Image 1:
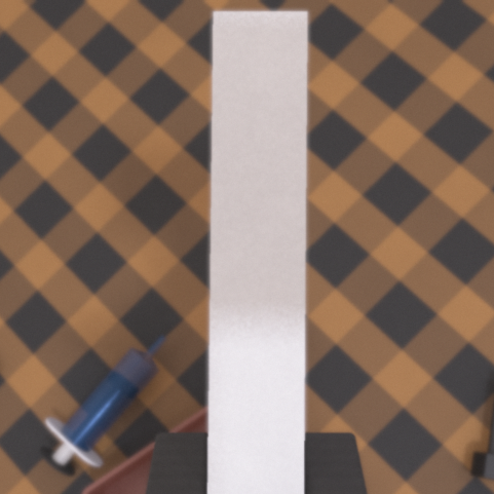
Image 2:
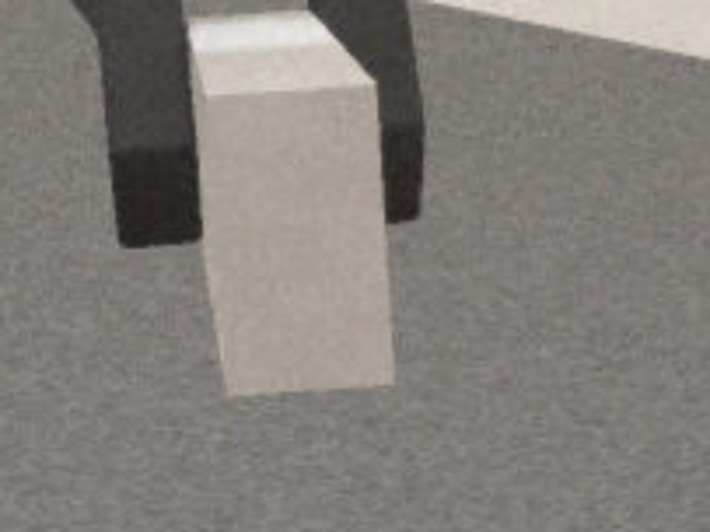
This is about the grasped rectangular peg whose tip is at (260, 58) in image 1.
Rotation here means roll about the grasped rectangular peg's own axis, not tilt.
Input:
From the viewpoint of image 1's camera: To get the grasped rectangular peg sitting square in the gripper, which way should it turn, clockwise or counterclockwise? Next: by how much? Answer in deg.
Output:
clockwise, 1°

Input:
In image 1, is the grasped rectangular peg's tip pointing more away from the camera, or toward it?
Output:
away

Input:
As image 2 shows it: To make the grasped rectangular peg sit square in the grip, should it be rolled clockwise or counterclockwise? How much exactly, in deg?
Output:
counterclockwise, 1°
